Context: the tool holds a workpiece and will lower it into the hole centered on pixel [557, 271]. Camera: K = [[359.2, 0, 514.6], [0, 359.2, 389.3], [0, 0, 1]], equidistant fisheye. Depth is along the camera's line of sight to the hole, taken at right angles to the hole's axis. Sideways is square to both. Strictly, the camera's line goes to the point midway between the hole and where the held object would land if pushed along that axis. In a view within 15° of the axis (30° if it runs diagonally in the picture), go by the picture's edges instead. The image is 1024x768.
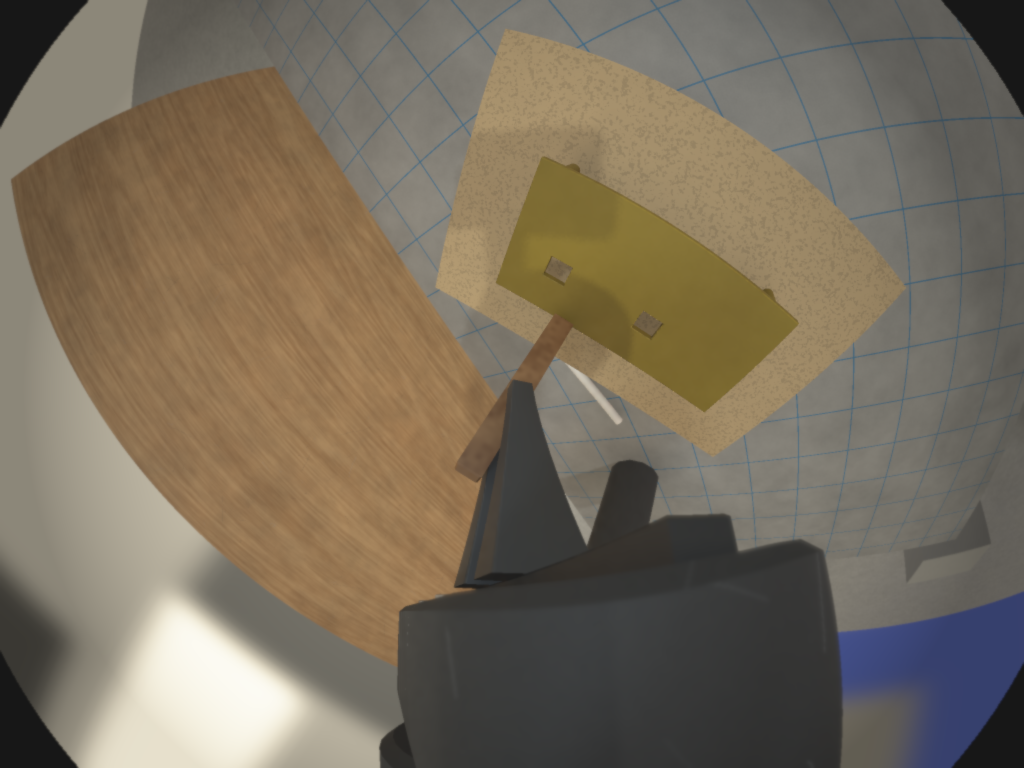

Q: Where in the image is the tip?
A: (561, 324)

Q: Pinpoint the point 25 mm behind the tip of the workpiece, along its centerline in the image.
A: (530, 372)

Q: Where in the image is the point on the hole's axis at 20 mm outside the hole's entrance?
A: (534, 297)

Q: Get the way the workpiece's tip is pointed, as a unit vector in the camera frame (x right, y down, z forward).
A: [0.47, -0.73, 0.50]

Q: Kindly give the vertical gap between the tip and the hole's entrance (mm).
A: 0.7

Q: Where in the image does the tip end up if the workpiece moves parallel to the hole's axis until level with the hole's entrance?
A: (561, 323)

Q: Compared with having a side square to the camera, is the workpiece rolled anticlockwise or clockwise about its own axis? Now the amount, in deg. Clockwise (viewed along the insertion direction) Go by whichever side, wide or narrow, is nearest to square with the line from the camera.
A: 1° anticlockwise

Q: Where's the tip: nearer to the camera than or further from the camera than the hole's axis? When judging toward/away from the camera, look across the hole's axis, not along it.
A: further

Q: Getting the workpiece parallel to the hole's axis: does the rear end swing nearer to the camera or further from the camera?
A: nearer

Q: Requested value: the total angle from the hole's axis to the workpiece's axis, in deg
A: 10

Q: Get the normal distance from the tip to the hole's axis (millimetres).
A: 20.6
